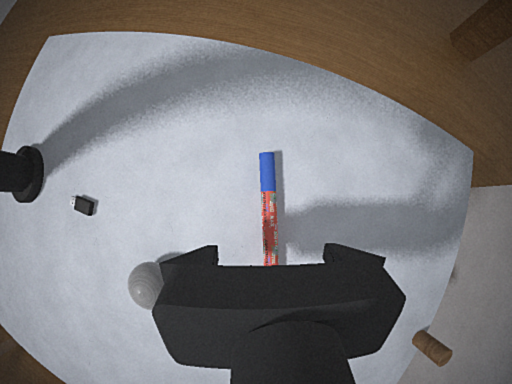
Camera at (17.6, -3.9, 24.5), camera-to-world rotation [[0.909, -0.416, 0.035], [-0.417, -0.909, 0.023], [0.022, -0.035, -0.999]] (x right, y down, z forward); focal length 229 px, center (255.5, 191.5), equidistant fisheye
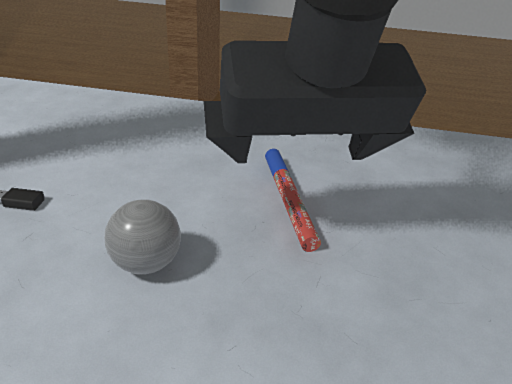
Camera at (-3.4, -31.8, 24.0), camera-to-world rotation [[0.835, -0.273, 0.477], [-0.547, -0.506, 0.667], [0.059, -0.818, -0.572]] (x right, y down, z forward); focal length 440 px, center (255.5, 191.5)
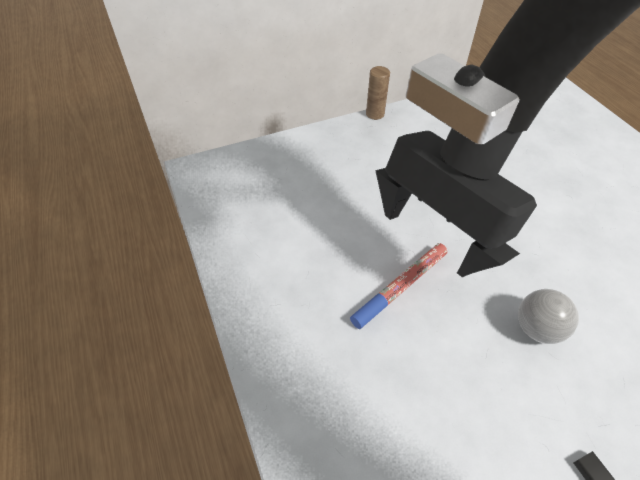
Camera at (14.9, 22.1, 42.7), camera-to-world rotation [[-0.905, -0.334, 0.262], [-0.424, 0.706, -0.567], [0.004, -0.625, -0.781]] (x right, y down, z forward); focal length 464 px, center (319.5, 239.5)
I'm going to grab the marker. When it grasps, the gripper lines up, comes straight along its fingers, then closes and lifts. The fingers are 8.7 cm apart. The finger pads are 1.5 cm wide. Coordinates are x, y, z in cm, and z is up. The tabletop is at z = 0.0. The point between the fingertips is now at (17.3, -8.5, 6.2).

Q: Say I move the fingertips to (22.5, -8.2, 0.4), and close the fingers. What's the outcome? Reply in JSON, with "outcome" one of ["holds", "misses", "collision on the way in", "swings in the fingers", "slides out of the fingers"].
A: {"outcome": "collision on the way in"}
